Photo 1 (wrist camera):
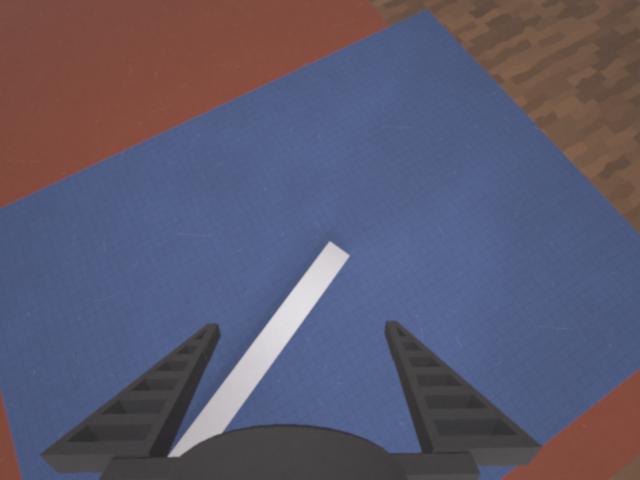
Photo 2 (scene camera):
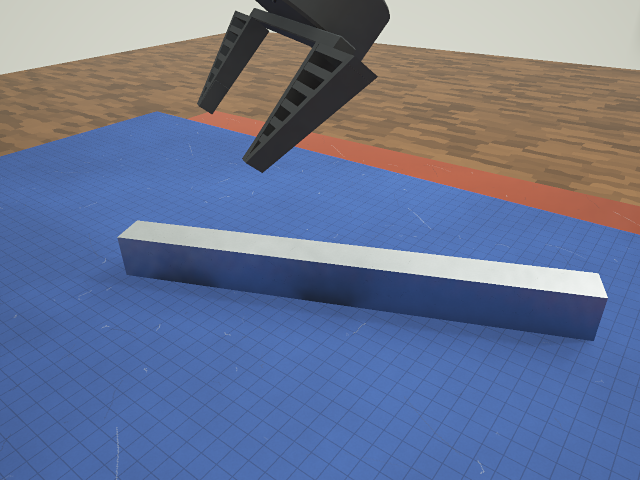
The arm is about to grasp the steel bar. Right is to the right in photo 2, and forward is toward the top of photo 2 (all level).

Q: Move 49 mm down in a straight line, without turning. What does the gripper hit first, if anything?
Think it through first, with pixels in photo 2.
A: Path of the gripper's tip: (224, 133) to (234, 220)
Height above the table: 79 mm to 30 mm
Nothing is in the way.
Answer: Nothing
